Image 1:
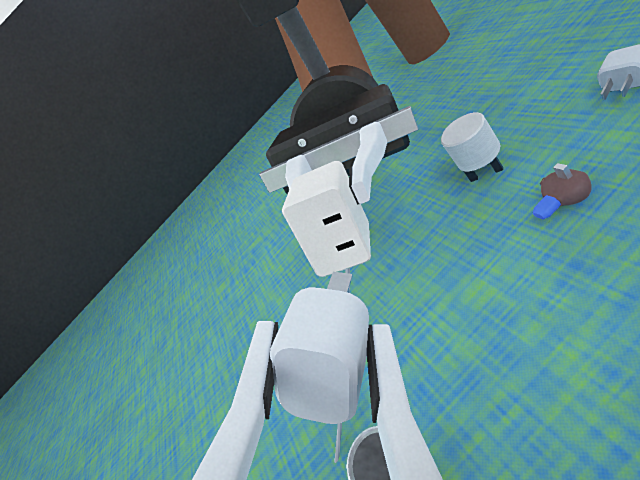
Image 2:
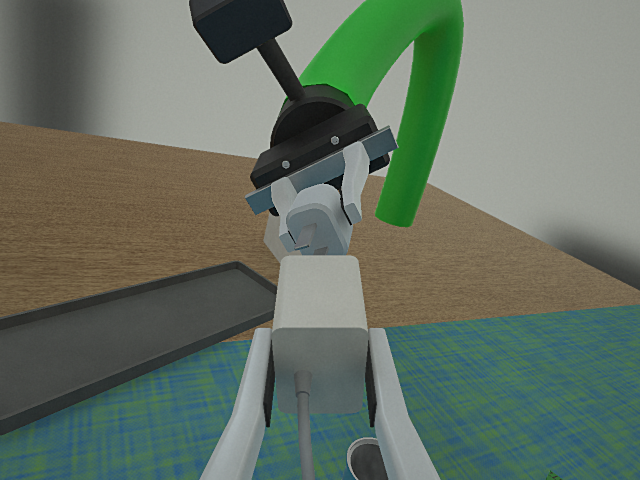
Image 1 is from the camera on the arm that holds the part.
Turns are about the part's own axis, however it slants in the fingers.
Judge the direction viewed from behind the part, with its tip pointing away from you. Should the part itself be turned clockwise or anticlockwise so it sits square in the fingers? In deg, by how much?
Clockwise, 3°

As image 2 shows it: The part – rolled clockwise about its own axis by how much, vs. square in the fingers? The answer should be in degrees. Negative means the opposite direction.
3

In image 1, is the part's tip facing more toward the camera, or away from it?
Away
